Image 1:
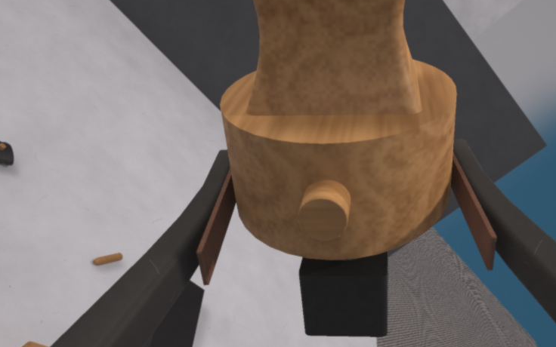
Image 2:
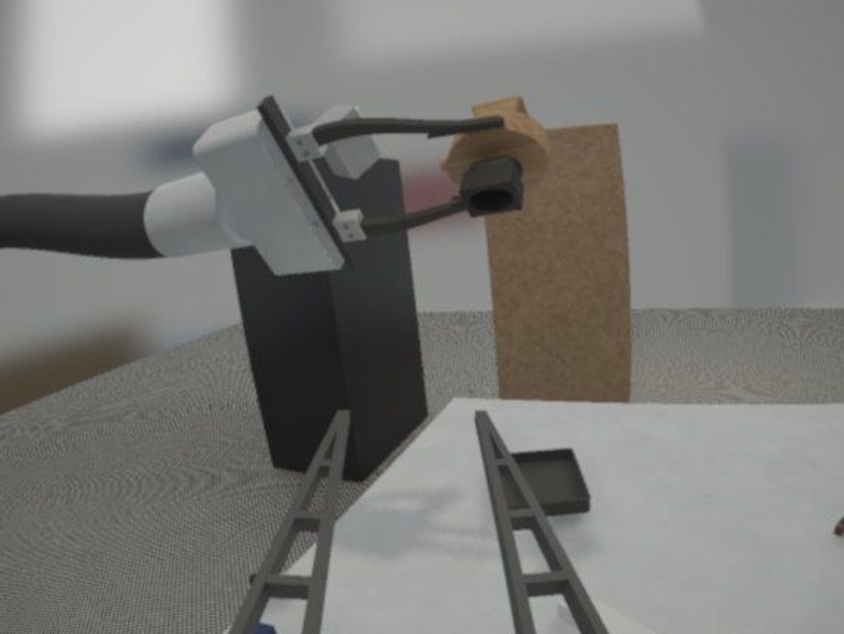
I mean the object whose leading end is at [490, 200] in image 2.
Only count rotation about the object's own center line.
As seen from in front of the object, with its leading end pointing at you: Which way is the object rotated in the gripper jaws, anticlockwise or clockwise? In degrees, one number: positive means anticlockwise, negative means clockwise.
6
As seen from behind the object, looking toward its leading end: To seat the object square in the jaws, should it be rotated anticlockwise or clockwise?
anticlockwise
